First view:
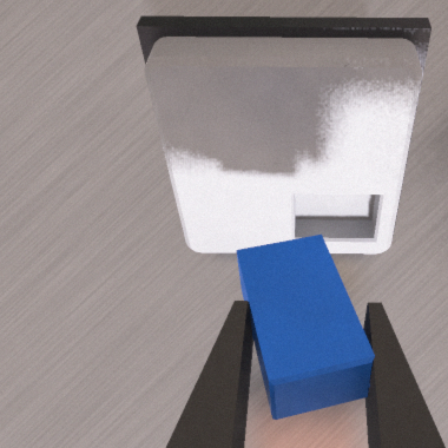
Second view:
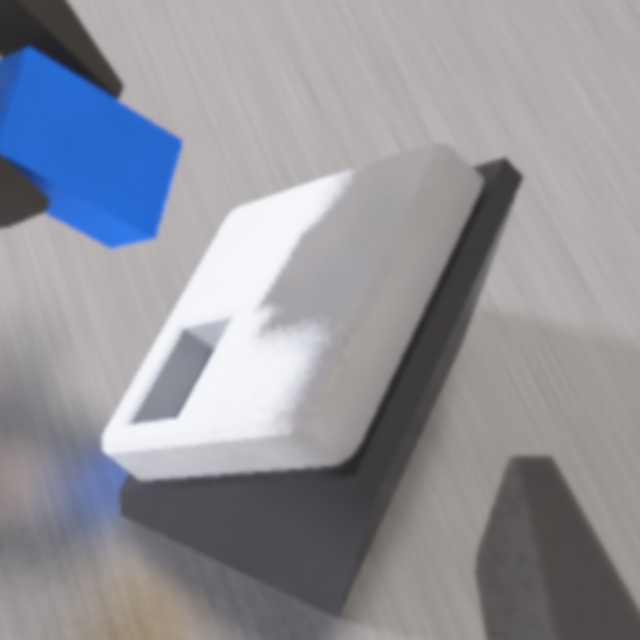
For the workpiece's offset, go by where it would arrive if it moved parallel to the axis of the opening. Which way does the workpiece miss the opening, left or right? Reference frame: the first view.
left

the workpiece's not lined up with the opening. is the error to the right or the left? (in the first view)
to the left

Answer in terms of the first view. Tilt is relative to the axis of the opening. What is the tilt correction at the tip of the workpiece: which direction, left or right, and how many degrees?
Right, 15°

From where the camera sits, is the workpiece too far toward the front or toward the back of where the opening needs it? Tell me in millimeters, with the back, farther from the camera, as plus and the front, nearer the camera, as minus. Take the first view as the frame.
-16.7 mm

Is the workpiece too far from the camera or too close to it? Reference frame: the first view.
Too close to the camera, by 16.7 mm.

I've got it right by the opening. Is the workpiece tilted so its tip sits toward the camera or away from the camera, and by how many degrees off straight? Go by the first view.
Tip away from the camera, 5°
